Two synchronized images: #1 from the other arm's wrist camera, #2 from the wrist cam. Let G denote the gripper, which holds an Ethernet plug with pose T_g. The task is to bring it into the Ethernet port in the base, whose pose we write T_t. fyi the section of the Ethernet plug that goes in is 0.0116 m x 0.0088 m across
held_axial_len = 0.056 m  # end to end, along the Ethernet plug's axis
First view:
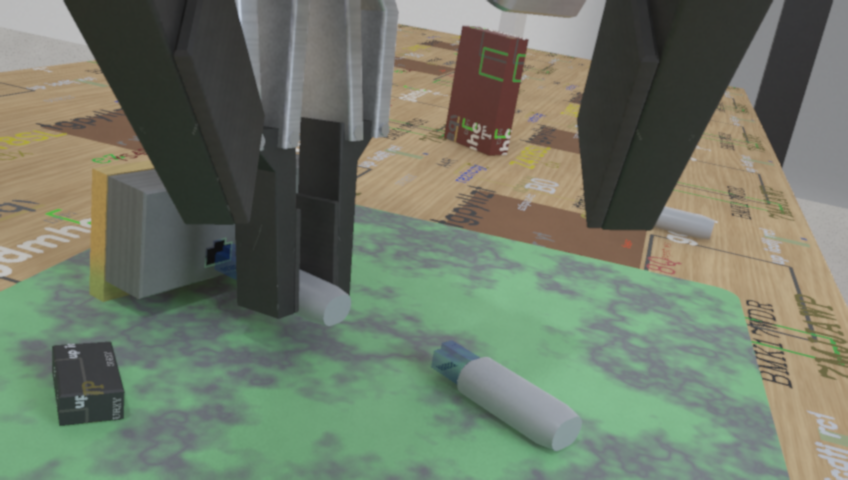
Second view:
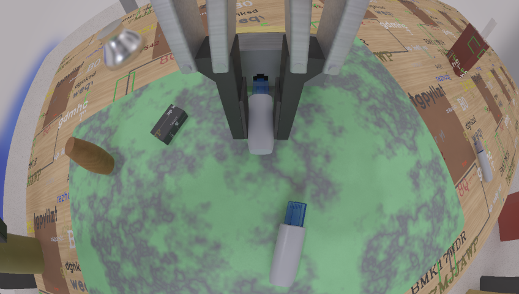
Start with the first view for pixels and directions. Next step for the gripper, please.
It's lined up and straight, so slide it straight in.
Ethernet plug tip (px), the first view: [226, 258]
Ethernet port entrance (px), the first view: [218, 254]
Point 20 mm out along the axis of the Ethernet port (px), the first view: [255, 271]
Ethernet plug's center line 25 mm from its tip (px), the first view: [273, 280]
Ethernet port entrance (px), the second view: [260, 78]
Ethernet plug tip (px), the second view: [260, 83]
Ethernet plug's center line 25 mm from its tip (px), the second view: [260, 110]
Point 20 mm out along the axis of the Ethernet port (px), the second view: [260, 99]
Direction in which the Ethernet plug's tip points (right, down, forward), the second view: [-0.01, -0.92, 0.38]
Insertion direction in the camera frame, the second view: [-0.01, -0.92, 0.38]
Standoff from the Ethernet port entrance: 4.4 mm
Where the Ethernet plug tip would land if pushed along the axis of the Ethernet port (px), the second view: [260, 78]
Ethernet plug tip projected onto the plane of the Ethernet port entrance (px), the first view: [218, 254]
